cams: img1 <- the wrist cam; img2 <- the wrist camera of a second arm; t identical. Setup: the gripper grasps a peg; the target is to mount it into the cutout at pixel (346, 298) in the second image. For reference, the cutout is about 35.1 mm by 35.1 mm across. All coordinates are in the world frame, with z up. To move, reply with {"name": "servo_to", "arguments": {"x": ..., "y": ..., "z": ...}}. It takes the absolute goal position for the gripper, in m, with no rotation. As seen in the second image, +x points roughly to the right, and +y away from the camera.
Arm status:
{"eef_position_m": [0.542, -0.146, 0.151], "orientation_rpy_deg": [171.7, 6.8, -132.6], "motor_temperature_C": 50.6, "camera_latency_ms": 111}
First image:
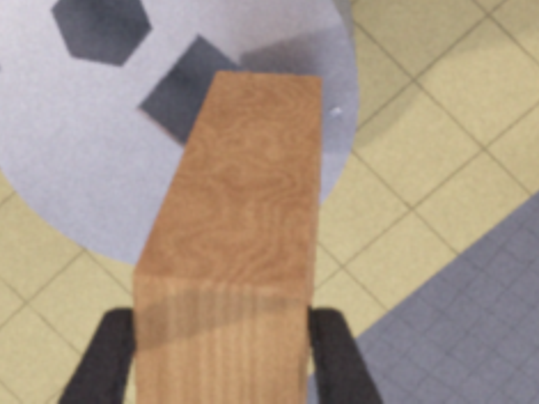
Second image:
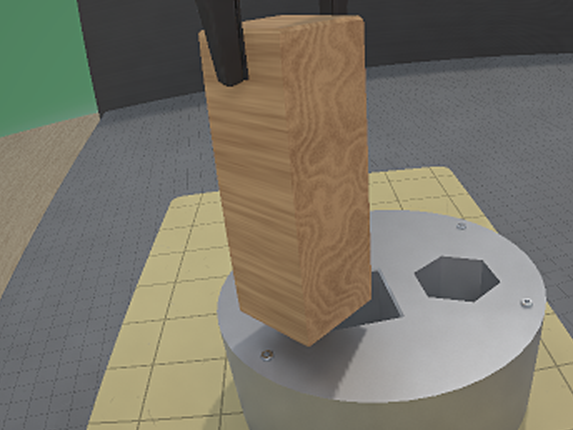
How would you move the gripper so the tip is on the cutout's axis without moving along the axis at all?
{"name": "servo_to", "arguments": {"x": 0.557, "y": -0.130, "z": 0.151}}

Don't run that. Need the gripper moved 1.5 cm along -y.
{"name": "servo_to", "arguments": {"x": 0.542, "y": -0.161, "z": 0.151}}
